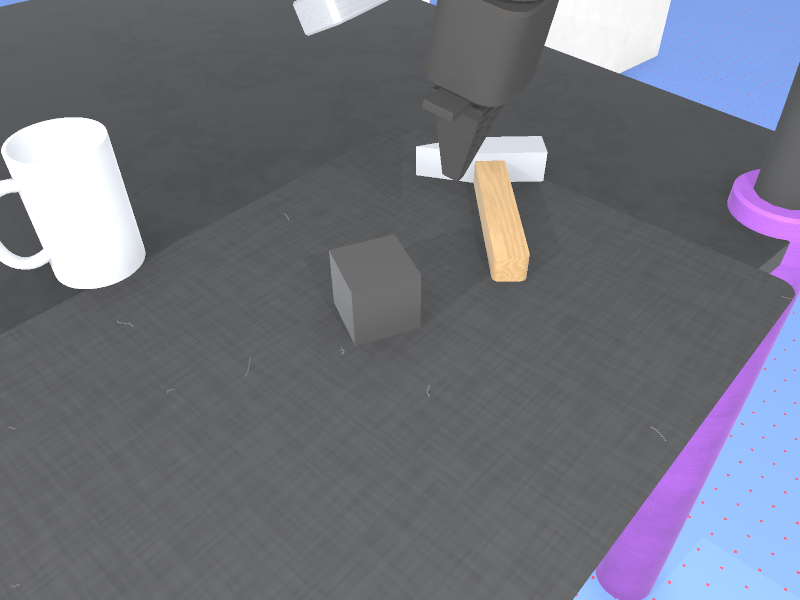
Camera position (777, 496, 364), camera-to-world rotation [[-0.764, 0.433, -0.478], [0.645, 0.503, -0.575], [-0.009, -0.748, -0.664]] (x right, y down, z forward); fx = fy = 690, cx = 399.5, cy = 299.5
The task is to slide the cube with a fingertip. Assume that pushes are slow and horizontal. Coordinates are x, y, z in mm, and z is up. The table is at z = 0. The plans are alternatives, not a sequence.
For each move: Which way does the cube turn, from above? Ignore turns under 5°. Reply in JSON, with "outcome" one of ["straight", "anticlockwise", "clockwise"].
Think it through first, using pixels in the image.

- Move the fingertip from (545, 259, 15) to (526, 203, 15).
Center of mass: (375, 289)
Path: (439, 358) to (408, 306)
Looking along the push, its line passes 21 mm right of the center of mass.
Pushing on the right turns it counterclockwise.
Answer: {"outcome": "anticlockwise"}

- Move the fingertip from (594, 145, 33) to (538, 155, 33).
Center of mass: (375, 289)
Path: (287, 288) to (355, 263)
Looking along the push, its line passes 27 mm left of the center of mass.
Pushing on the left turns it clockwise.
Answer: {"outcome": "clockwise"}

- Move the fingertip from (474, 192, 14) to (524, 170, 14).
Center of mass: (375, 289)
Path: (448, 271) to (382, 284)
Looking along the push, its line passes 18 mm right of the center of mass.
Pushing on the right turns it counterclockwise.
Answer: {"outcome": "anticlockwise"}

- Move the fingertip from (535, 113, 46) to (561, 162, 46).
Center of mass: (375, 289)
Path: (325, 224) to (335, 266)
Looking along the push, its line passes 27 mm right of the center of mass.
Pushing on the right turns it counterclockwise.
Answer: {"outcome": "anticlockwise"}

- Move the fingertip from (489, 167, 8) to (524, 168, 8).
Center of mass: (375, 289)
Path: (414, 269) to (380, 289)
Looking along the push, its line passes 14 mm right of the center of mass.
Pushing on the right turns it counterclockwise.
Answer: {"outcome": "anticlockwise"}

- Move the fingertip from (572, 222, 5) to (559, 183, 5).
Center of mass: (375, 289)
Path: (377, 357) to (358, 320)
Looking along the push, its line passes 17 mm left of the center of mass.
Pushing on the left turns it clockwise.
Answer: {"outcome": "clockwise"}
